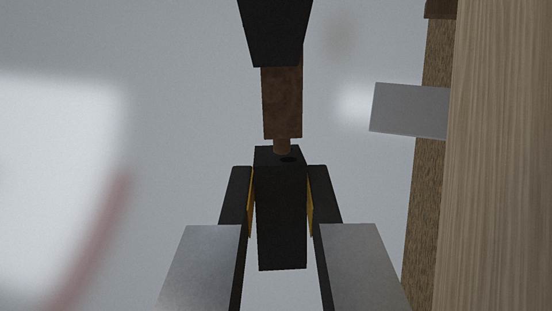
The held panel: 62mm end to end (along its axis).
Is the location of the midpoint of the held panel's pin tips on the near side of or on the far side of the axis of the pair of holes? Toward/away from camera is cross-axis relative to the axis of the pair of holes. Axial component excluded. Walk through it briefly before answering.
Tip at (280, 144), pair of holes at (286, 154)
Gap along the axis ≈ 6.8 mm
Pushed straight in, it lands at (281, 157)
Its miss has a component of 3.6 px to the near side
Scale that way ≈ 0.62 px/mm
Offset = 3.6 / 0.62 = 5.8 mm
Answer: Near side

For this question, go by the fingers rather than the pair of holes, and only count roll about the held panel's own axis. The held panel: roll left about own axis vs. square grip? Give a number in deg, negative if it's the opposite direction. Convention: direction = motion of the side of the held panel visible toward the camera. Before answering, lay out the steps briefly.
Across its tip, its midline runs from (272, 144) to (288, 143)
Square in the fingers, that would run from (272, 144) to (288, 143)
So it's rolled about 0°
Answer: 0

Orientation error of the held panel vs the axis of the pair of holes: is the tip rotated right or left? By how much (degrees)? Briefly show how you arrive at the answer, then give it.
Tip at (280, 144)
30 mm back along its center line: (279, 80)
If it were straight, that would be at (279, 78)
The difference has a component of 0.1 px right
At about 2.28 px/mm, that's 0.1 / 2.28 = 0.0 mm
Its rear end leans asin(0.0 / 30) = 0° that way
Answer: 0°

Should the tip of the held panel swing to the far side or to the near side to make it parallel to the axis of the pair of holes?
Near side

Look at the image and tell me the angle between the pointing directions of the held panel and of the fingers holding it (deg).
0°

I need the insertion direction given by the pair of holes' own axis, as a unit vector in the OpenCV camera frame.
[0.03, 0.95, 0.30]

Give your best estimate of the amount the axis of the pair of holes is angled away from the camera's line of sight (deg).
73°

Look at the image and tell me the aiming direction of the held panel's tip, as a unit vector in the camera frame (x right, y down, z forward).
[0.03, 0.90, 0.44]

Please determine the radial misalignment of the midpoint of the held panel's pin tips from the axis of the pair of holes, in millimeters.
6.6 mm
